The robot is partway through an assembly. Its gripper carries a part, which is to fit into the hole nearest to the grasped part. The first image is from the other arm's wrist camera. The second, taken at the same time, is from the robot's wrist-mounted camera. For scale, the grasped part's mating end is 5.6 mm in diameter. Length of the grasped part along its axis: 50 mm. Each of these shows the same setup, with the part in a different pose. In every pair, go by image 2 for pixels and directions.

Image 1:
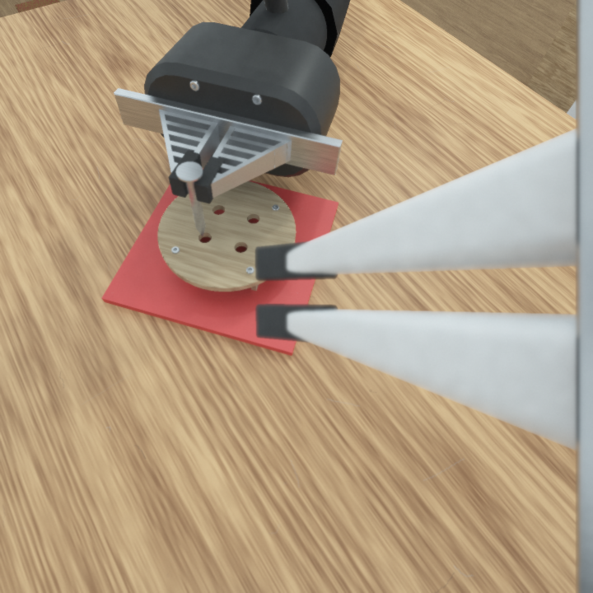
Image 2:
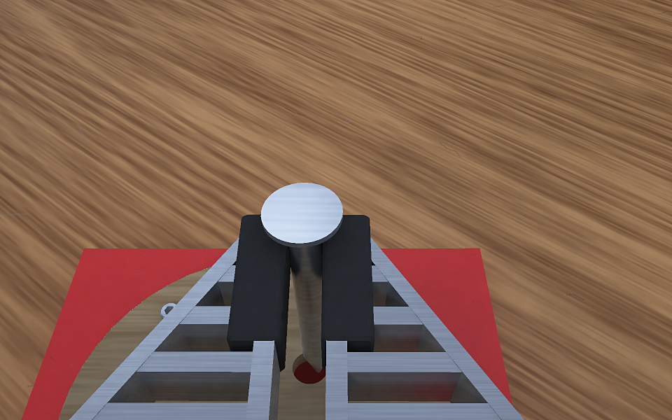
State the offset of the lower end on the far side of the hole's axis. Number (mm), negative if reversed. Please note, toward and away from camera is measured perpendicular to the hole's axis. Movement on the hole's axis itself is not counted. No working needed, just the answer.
-1.0
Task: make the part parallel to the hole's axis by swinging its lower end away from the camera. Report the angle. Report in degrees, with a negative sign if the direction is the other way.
0
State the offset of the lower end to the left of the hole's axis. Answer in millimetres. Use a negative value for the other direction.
-1.7
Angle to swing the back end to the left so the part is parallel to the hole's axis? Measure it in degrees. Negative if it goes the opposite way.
-2

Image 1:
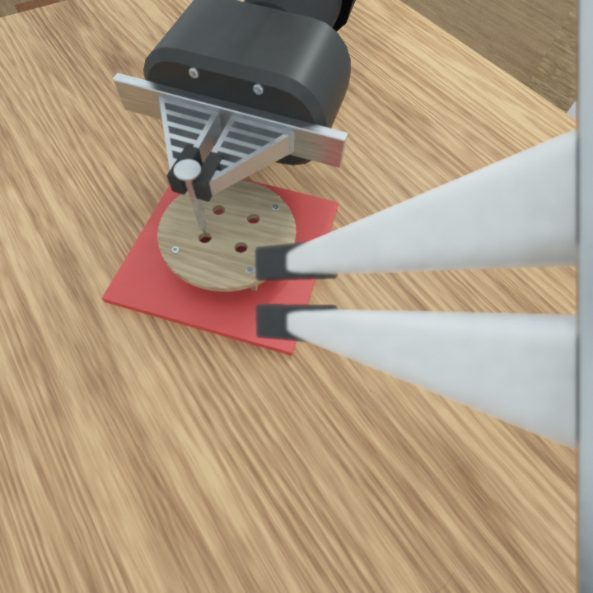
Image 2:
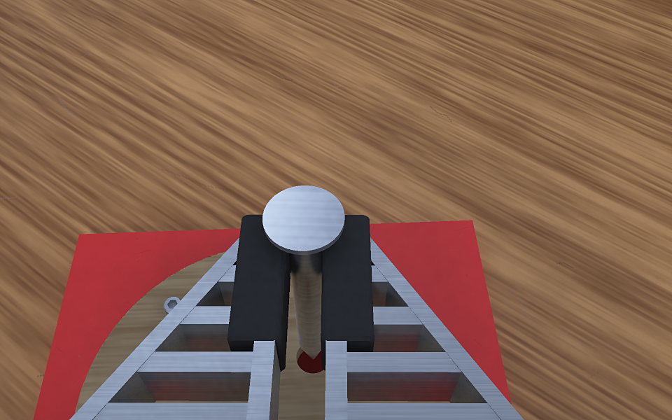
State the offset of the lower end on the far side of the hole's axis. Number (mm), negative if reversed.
-1.3
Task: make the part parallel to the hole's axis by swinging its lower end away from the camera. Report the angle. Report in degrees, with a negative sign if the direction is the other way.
2
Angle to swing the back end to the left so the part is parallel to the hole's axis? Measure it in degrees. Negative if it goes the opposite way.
0

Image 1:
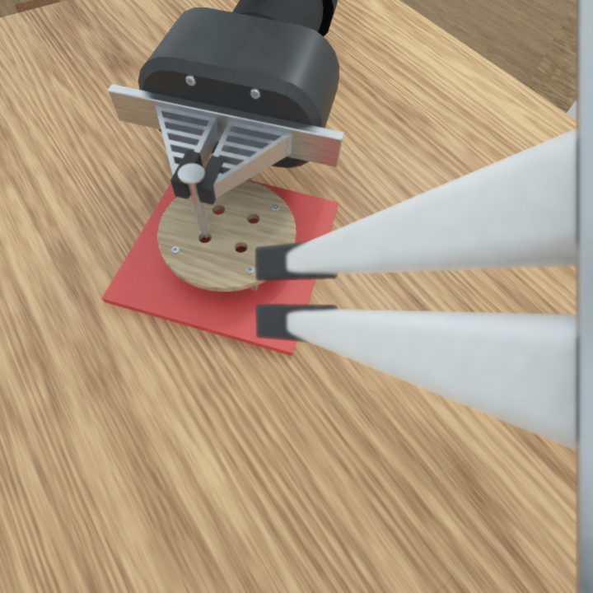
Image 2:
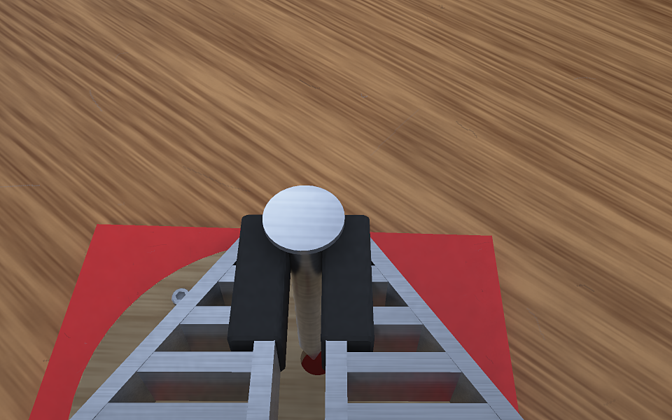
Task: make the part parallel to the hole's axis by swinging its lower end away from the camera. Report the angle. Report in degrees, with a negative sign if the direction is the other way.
0
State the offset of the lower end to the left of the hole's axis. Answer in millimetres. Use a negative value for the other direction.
0.9
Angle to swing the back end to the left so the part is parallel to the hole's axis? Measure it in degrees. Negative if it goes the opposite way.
0

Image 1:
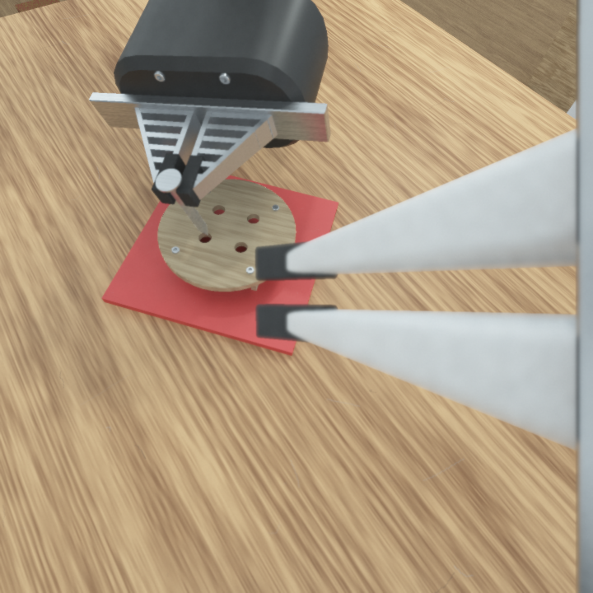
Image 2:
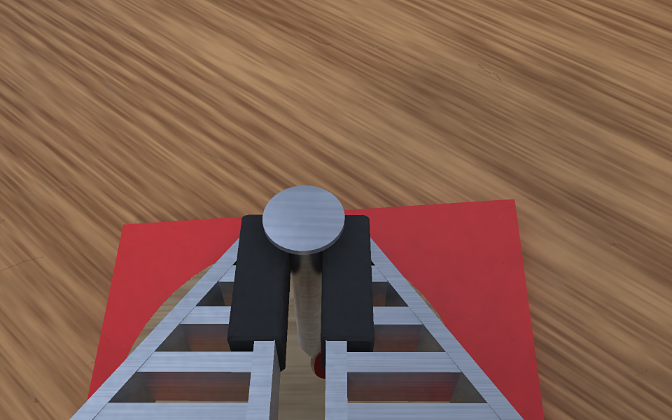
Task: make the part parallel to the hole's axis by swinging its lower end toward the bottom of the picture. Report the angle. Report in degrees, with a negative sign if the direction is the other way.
-10
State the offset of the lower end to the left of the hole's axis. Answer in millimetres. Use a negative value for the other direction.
2.3
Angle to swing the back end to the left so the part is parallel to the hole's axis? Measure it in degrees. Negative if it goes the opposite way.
10
